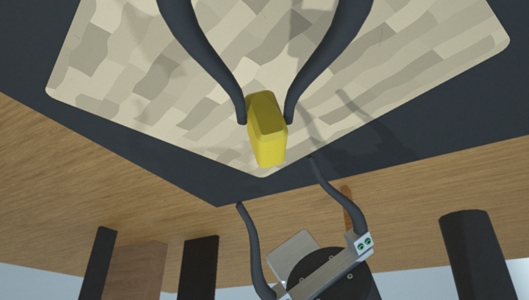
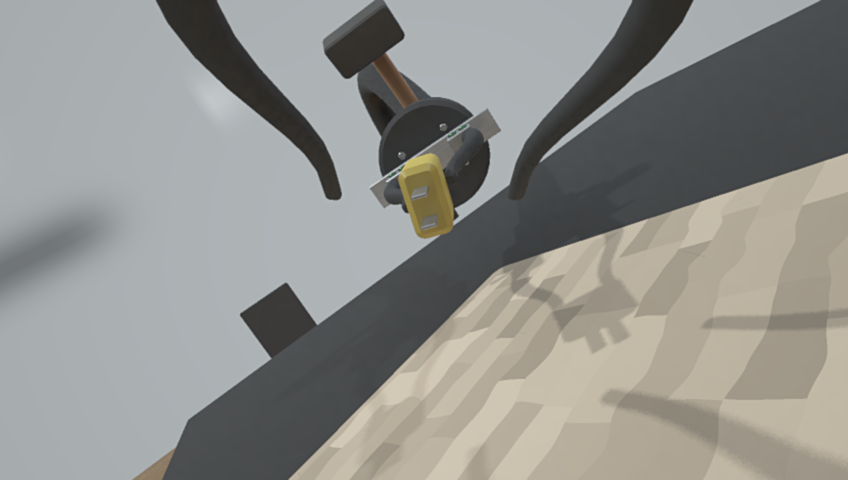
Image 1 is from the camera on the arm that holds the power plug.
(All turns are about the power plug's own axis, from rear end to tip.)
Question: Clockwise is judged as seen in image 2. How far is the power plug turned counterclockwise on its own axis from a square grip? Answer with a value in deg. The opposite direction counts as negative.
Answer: -17

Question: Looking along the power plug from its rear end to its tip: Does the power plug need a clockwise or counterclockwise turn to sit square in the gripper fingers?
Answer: Clockwise

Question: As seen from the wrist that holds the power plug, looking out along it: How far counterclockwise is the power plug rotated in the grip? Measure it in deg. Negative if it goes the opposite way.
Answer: 17
